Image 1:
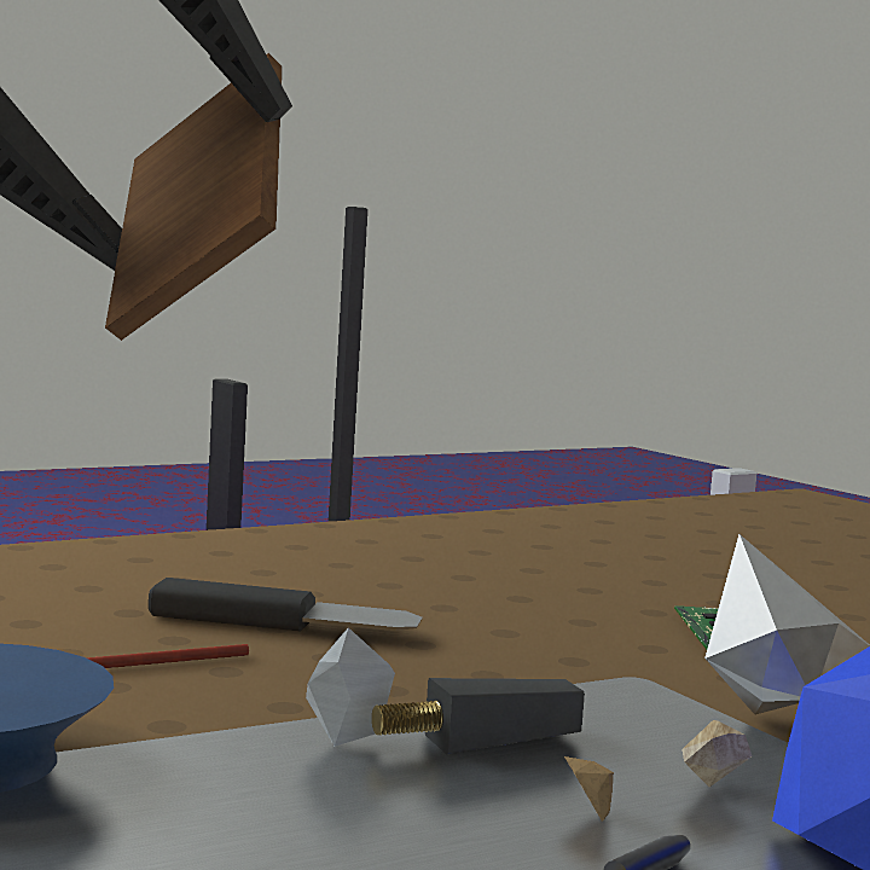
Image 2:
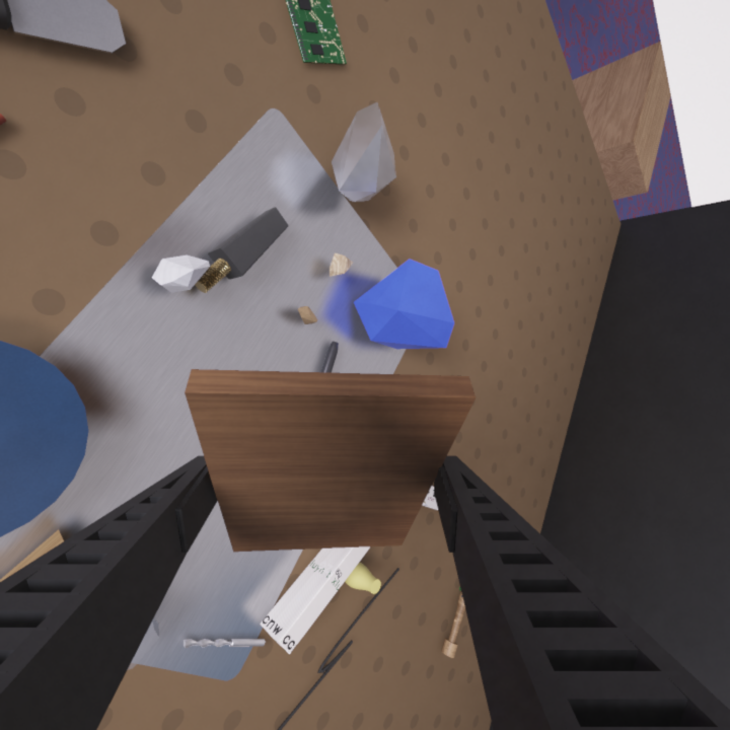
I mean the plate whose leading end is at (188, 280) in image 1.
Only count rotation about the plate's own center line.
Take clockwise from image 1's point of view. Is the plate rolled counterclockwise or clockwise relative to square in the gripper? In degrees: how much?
clockwise, 4.7°
